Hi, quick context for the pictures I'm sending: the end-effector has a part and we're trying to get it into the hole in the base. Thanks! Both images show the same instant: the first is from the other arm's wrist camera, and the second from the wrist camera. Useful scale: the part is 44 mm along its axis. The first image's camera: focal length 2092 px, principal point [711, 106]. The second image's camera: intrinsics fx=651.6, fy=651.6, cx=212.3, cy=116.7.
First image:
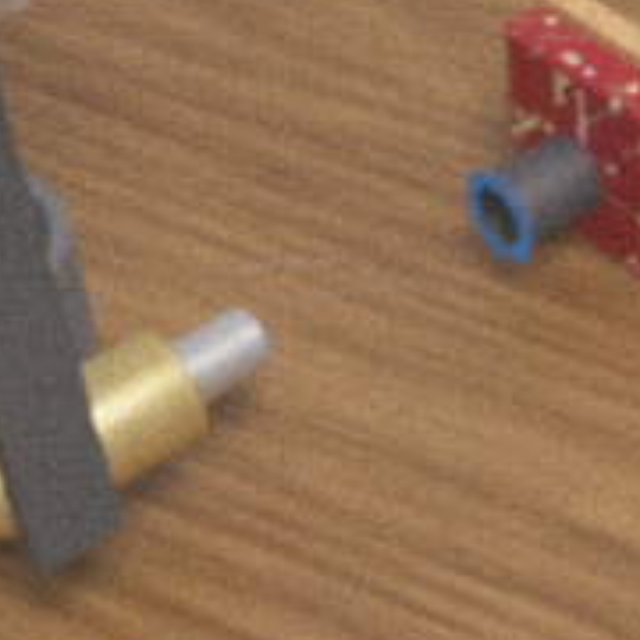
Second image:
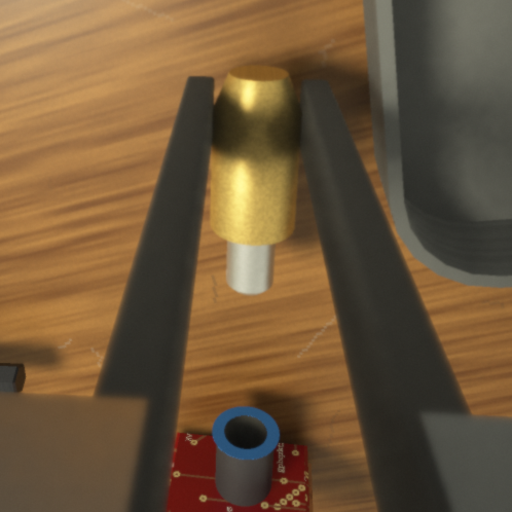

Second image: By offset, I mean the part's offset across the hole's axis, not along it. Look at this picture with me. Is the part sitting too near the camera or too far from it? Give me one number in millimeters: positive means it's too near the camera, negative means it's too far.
+5.2 mm

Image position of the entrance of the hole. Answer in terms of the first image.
[498, 216]

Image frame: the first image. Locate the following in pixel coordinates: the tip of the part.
[258, 332]

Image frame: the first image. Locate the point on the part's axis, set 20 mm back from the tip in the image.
[132, 406]

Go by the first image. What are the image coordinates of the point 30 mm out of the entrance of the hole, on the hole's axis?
[335, 313]

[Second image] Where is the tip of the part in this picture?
[249, 285]

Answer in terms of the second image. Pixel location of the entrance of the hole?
[245, 431]

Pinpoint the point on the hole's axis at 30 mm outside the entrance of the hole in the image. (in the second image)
[250, 322]

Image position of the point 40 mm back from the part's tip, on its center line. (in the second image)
[257, 95]

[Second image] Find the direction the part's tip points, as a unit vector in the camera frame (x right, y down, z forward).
[-0.02, 0.94, 0.33]

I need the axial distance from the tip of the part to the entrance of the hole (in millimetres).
42.6 mm

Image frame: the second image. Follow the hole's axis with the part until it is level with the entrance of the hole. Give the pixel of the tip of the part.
[242, 450]

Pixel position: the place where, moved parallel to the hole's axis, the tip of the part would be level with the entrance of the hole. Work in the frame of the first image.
[498, 191]
